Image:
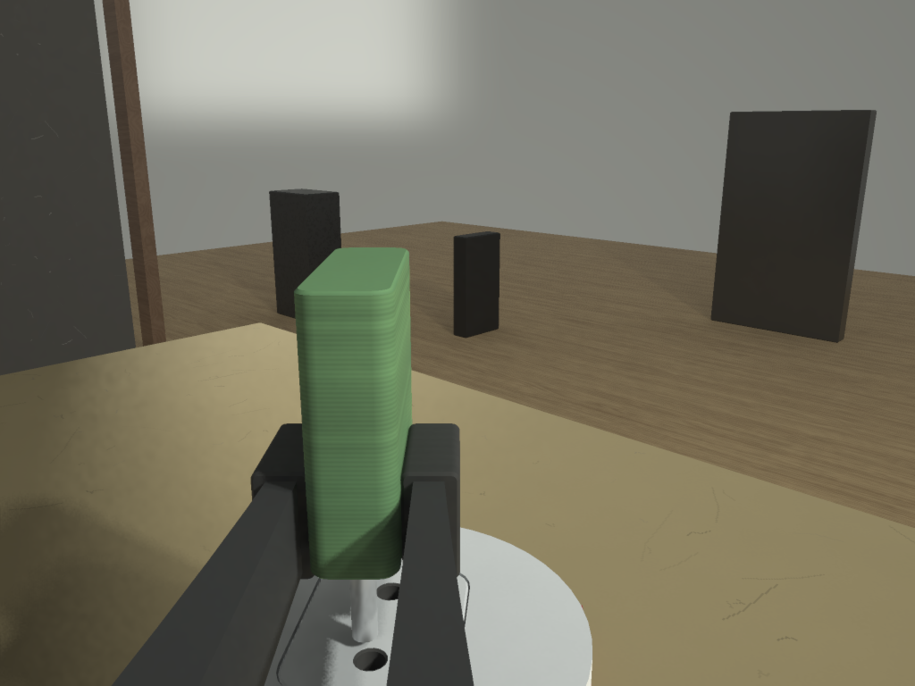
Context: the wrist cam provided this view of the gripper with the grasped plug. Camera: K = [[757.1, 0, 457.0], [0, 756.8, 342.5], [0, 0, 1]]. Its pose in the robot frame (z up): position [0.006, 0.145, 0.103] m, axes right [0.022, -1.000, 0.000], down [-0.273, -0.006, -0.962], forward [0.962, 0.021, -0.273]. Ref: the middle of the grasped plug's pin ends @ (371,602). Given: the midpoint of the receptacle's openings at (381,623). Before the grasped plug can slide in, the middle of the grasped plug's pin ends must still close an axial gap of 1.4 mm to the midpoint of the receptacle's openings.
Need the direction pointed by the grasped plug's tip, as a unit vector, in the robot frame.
[0.00, 0.00, -1.00]
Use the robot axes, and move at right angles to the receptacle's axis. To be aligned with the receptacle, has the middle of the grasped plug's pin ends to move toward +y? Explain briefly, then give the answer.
Move to the right ≈ 1.7 mm, along [0.14, -0.99, 0.00]
Move further from the camera ≈ -4.2 mm, along [0.99, 0.14, 0.00]
y: 1.7 × -0.99 + -4.2 × 0.14 = -2.3 mm
Answer: no
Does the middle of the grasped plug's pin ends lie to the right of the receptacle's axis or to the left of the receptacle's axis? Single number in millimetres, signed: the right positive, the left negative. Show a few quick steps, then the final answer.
Tip at (371,602), receptacle at (381,623)
Gap along the axis ≈ 1.4 mm
Pushed straight in, it lands at (371,609)
Its miss has a component of 9.4 px to the left
Scale that way ≈ 5.65 px/mm
Offset = 9.4 / 5.65 = 1.7 mm
Answer: -1.7
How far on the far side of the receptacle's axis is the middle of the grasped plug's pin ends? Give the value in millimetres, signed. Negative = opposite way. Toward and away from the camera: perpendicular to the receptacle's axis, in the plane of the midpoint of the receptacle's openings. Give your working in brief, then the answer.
Tip at (371,602), receptacle at (381,623)
Gap along the axis ≈ 1.4 mm
Pushed straight in, it lands at (371,609)
Its miss has a component of 14.5 px further from the camera
Scale that way ≈ 3.45 px/mm
Offset = 14.5 / 3.45 = 4.2 mm
Answer: 4.2
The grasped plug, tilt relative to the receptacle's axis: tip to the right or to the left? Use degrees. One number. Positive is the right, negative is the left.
0
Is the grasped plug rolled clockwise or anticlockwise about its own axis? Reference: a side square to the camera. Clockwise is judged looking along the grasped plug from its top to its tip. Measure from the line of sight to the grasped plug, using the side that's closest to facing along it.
clockwise
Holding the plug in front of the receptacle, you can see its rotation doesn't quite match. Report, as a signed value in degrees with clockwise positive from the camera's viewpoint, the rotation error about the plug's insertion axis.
-5 degrees
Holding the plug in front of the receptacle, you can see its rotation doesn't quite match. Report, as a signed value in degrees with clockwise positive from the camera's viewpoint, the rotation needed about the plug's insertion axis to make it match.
+5 degrees
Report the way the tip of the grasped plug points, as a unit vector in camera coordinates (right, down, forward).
[0.00, 0.96, 0.27]
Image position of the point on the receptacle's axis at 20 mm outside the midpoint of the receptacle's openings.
(378,521)
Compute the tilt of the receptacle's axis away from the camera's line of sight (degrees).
54°
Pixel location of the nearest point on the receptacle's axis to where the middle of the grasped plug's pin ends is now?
(381,616)
